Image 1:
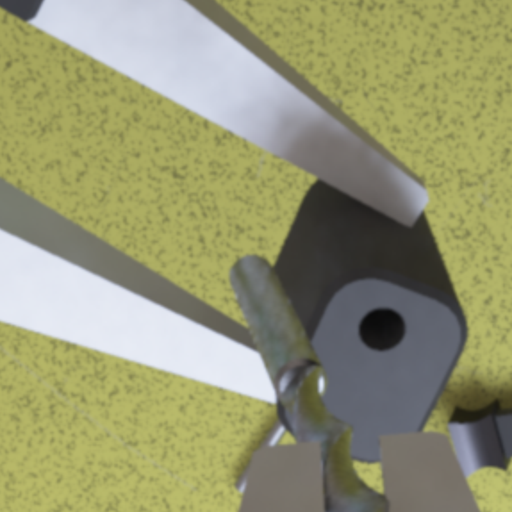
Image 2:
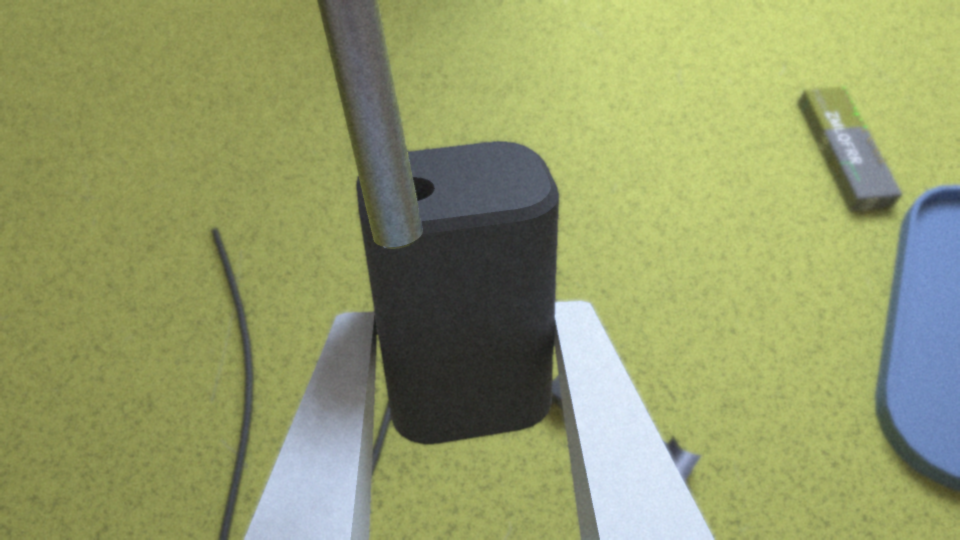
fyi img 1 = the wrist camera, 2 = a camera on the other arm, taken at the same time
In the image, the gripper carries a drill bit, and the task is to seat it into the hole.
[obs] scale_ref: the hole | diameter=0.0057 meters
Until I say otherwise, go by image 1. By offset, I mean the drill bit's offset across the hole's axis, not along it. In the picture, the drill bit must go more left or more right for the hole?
More right

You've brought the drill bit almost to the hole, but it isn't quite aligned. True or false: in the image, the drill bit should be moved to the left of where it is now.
False

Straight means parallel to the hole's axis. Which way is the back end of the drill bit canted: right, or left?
It's canted right.

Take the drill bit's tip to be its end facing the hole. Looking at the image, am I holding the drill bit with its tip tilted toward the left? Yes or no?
Yes

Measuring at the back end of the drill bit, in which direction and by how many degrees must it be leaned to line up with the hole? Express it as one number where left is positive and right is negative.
+8°

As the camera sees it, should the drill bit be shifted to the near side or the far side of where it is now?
the far side

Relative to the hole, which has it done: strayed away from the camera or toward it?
toward

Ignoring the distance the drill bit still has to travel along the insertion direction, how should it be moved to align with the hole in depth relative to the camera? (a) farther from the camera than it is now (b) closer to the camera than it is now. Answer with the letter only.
a
